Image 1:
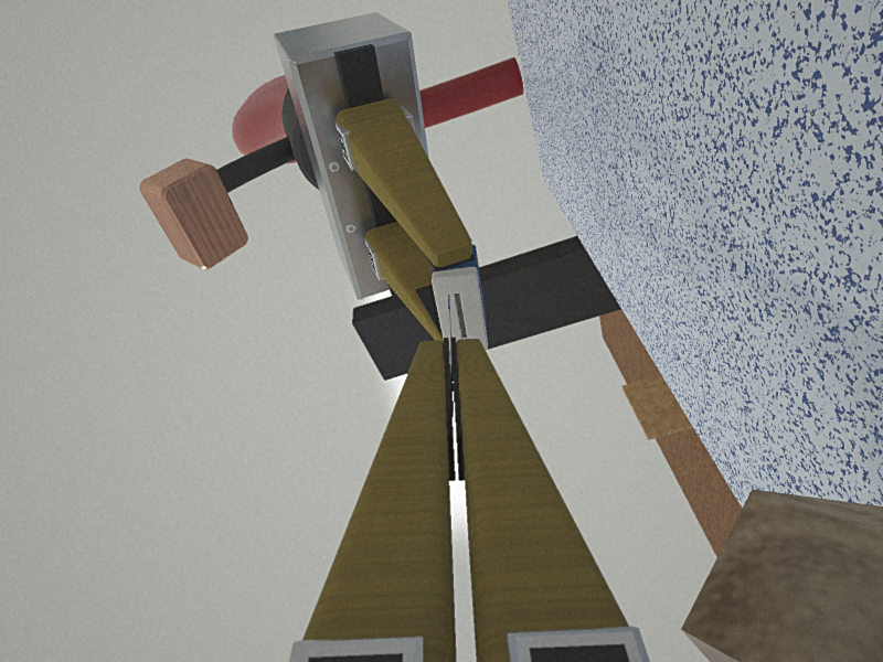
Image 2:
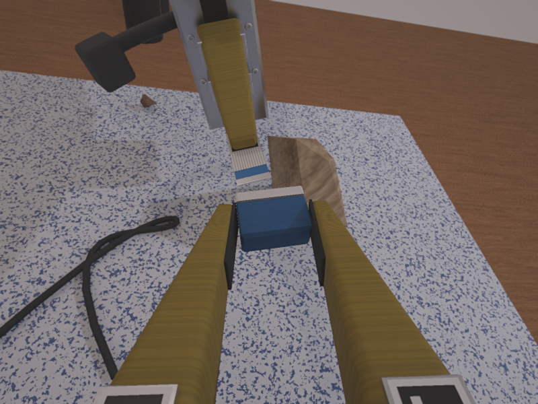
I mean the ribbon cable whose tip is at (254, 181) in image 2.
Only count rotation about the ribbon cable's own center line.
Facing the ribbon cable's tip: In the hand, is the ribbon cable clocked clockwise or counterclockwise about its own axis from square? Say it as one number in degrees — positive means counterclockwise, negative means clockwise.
0
